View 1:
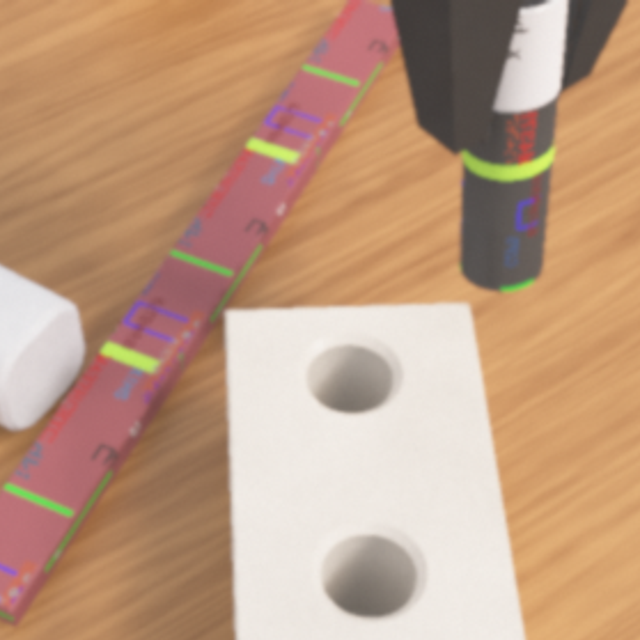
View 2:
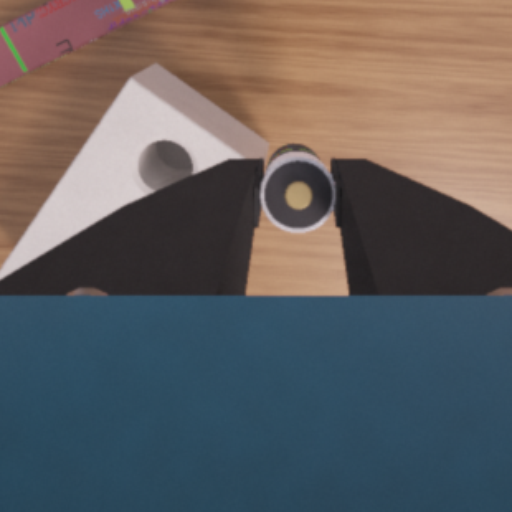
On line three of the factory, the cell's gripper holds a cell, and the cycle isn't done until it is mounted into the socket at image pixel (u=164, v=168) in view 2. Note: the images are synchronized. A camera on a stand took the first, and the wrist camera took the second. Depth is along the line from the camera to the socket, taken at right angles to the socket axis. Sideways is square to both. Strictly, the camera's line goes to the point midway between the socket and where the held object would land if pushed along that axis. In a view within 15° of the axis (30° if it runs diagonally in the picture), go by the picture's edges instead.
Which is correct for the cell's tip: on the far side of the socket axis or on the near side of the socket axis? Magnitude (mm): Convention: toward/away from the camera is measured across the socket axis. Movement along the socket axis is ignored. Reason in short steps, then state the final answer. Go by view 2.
View 2: leading end at [294, 170], socket at [164, 168]
View 1: leading end at [500, 267], socket at [350, 373]
Let g be the gap along the axis, d the offset away from view 2's camera, and s the offset to the right in view 2
s ≈ 32.0 mm
In view 2 it looks -18.8 mm out along the axis: 0.32 g + 0.91 d - 0.26 s = -18.8
In view 1 it looks 20.2 mm out along the axis: 0.63 g - 0.71 d + 0.31 s = 20.2
Solving: g = 2.4 mm, d = -12.4 mm
Answer: 12.4 mm to the near side
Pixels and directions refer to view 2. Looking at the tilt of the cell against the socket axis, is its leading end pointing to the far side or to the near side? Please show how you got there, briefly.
If it were straight, the cell would be seen about 15° from end-on
It's seen about 5° from end-on
Its back end leans 15 - 5 = 10° to the near side, so its leading end points to the far side
Answer: Far side
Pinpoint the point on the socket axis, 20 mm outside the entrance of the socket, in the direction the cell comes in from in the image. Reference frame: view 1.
[357, 290]
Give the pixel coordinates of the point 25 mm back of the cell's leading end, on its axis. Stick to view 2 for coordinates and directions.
[296, 180]
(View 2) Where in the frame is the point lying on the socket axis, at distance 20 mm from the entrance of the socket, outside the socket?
[148, 190]
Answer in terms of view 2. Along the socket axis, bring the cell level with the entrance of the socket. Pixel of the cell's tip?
[294, 168]
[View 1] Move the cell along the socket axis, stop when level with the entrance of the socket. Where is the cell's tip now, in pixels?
[498, 276]
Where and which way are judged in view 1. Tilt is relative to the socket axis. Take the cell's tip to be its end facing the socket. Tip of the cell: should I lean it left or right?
Left.
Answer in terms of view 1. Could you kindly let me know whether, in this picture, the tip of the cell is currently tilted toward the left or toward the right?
The tip is tilted toward the right.
